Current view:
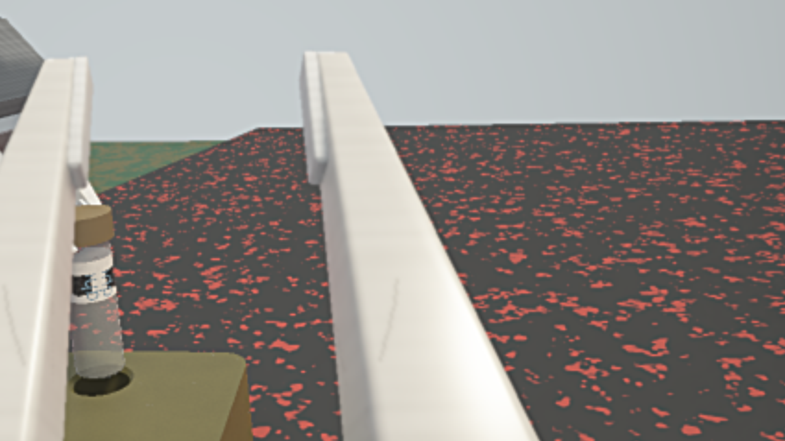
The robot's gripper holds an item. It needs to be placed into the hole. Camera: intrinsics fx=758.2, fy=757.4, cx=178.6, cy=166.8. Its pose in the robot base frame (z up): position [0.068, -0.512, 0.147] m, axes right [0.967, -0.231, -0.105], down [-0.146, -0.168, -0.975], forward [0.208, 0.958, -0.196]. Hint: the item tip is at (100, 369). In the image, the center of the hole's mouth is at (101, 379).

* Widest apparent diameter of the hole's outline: 58 px
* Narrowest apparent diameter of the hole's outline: 26 px
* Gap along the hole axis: 2.2 mm
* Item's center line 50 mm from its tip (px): (82, 228)
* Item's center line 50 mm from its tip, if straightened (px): (81, 229)
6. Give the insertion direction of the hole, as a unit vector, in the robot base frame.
[0.00, 0.00, -1.00]
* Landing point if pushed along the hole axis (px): (101, 374)
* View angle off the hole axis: 64°
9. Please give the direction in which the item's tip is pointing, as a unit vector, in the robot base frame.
[-0.01, 0.00, -1.00]
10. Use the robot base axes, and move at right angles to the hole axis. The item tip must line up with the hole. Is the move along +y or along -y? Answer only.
-y
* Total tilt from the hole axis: 0°
